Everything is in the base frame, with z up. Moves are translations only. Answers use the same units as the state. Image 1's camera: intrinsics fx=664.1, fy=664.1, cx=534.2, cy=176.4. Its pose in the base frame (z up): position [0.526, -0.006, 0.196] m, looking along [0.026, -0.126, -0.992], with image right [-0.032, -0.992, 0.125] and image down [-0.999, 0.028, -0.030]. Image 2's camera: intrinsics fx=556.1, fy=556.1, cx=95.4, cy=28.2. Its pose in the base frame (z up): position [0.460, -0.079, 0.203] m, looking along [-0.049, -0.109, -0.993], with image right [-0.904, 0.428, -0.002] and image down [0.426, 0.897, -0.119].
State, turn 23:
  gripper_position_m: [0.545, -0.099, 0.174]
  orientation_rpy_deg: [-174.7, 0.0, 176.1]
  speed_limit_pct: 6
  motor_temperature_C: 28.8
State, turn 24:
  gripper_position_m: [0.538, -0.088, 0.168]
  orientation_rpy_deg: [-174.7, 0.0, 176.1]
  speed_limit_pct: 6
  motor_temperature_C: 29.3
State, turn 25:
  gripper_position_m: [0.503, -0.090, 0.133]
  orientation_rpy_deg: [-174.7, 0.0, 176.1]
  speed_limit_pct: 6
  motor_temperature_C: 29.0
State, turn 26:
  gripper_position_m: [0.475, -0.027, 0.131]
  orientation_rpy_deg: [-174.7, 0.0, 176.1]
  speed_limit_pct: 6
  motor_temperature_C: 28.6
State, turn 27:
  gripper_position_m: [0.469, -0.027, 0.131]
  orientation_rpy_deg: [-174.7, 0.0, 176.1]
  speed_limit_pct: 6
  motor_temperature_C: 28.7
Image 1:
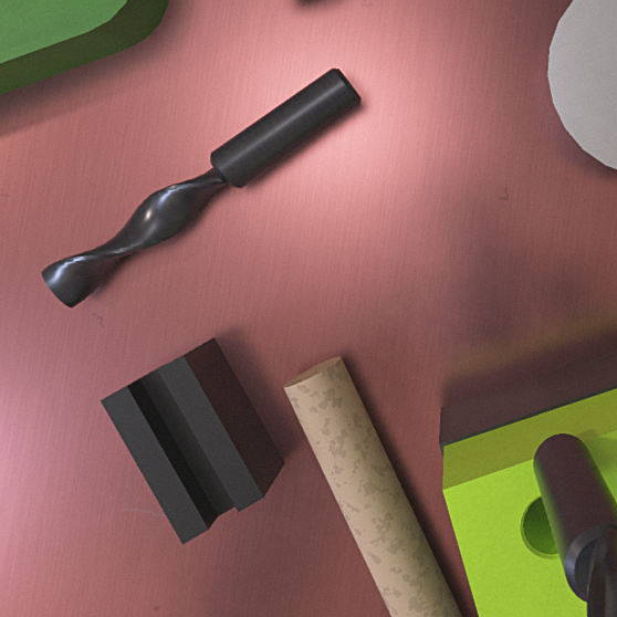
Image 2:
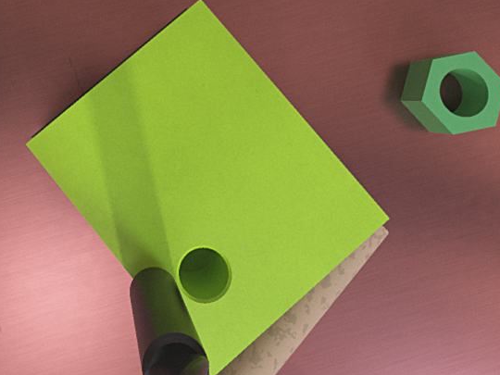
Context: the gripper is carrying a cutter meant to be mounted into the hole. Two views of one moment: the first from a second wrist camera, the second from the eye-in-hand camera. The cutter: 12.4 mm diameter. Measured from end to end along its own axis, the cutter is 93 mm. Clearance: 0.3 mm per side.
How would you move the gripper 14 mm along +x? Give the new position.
[0.483, -0.027, 0.131]

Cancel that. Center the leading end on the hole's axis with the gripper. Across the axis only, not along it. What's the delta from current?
[-0.014, 0.002, 0.000]

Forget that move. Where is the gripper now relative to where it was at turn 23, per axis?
[-0.076, 0.072, -0.043]
